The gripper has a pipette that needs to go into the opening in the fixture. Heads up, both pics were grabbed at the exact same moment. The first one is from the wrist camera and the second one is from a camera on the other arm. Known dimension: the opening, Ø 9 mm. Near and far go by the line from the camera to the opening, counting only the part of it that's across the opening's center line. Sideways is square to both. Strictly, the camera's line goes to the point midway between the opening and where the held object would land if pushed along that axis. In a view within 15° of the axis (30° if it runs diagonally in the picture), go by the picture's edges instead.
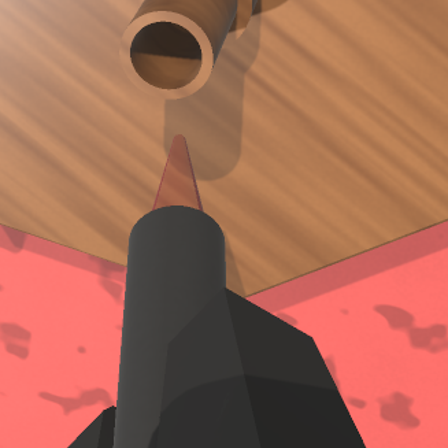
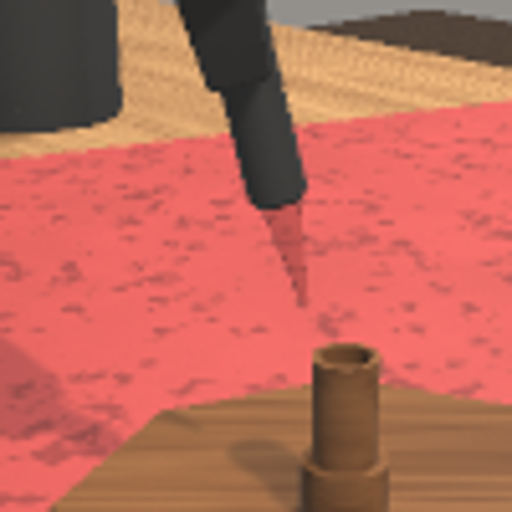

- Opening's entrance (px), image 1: (166, 55)
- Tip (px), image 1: (179, 139)
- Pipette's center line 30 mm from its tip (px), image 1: (175, 312)
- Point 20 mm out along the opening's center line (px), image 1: (128, 127)
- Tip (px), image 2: (304, 303)
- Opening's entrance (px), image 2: (345, 356)
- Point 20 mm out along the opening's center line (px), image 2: (346, 243)
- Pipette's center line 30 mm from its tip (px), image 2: (262, 133)
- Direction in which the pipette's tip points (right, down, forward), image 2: [0.24, 0.89, 0.39]
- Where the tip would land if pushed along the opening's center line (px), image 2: (305, 348)
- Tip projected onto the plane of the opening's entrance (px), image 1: (192, 109)

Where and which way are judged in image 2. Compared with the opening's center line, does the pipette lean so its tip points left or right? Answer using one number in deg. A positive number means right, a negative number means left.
13

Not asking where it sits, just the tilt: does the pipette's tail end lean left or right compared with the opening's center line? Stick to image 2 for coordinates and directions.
Left

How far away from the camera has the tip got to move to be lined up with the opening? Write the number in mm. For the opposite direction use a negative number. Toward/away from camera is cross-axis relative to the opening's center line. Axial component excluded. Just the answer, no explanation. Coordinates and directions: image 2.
-3.4

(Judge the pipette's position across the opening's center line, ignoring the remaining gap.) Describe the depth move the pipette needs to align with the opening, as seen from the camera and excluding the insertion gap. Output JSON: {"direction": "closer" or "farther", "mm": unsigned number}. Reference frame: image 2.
{"direction": "closer", "mm": 3.4}

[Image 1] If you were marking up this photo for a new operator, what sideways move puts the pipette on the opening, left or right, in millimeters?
Left, 5.8 mm

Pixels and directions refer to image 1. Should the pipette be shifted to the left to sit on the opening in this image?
Yes
